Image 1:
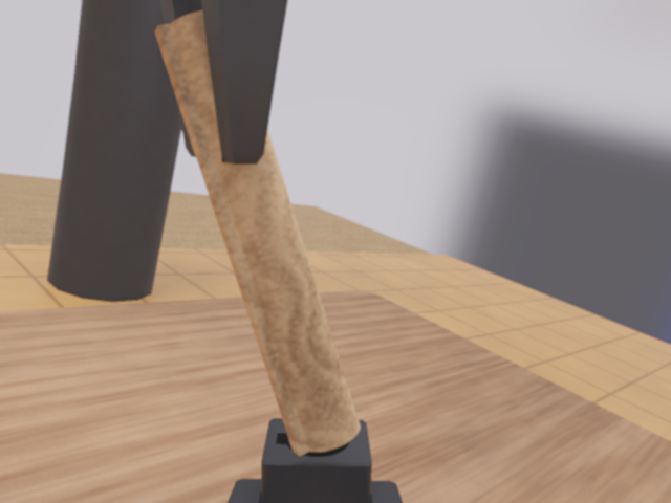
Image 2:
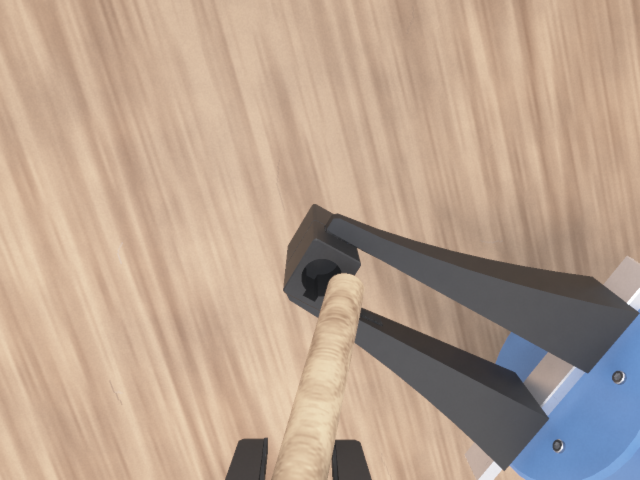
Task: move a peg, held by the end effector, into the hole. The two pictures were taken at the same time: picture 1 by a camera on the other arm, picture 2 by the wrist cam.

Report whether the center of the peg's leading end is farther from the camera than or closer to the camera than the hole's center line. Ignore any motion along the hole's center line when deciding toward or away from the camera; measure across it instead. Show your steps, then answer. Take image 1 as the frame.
Image 1: tip at (331, 434), hole at (317, 439)
Image 2: tip at (346, 288), hole at (321, 277)
Let g be the gap along the axis, d the offset away from image 1's camera, and s the offset to the right in image 1
s ≈ 2.6 mm
In image 1 it looks 0.8 mm out along the axis: 0.86 g + 0.5 d - 0.01 s = 0.8
In image 2 it looks 7.2 mm across the axis (right is positive): -0.83 d + 0.56 s = 7.2
Solving: g = 5.0 mm, d = -6.9 mm
So: closer
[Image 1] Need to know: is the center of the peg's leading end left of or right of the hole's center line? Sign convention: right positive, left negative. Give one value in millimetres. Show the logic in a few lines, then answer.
Tip at (331, 434), hole at (317, 439)
Gap along the axis ≈ 5.0 mm
Pushed straight in, it lands at (330, 459)
Its miss has a component of 13.4 px right
Scale that way ≈ 5.14 px/mm
Offset = 13.4 / 5.14 = 2.6 mm
So: 2.6
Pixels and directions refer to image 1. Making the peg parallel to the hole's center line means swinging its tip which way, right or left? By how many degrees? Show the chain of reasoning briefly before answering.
Tip at (331, 434)
50 mm back along its center line: (248, 175)
If it were straight, that would be at (339, 164)
The difference has a component of 91.9 px left
At about 5.83 px/mm, that's 91.9 / 5.83 = 15.8 mm
Its rear end leans asin(15.8 / 50) = 18° that way, so its tip points right
So: left, 18°
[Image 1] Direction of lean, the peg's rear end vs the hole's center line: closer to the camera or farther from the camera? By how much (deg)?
farther, 3°
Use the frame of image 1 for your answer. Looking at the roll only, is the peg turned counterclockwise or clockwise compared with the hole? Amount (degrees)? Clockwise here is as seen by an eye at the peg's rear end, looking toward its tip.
counterclockwise, 29°
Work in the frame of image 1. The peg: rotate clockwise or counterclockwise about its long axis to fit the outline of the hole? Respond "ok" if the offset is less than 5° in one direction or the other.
clockwise
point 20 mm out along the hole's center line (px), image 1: (320, 344)
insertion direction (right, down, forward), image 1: [-0.03, 0.98, 0.20]
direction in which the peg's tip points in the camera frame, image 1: [0.29, 0.95, 0.14]
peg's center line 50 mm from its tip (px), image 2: (313, 423)
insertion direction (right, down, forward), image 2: [-0.02, -0.33, 0.94]
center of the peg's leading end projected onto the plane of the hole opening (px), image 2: (345, 281)
